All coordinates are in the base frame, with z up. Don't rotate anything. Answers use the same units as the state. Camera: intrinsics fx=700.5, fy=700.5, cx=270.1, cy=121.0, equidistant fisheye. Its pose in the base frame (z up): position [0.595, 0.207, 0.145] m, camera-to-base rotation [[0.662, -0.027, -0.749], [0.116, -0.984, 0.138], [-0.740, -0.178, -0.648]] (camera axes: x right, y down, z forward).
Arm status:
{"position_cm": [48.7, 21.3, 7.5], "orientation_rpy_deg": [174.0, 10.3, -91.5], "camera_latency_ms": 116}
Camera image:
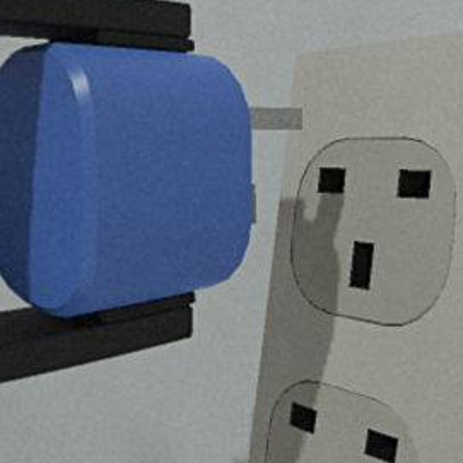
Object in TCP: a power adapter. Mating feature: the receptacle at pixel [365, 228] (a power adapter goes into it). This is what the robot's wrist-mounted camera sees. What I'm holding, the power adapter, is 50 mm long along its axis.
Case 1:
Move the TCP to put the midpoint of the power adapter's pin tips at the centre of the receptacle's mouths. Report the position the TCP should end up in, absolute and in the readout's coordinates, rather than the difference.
[50.3, 20.3, 5.6]
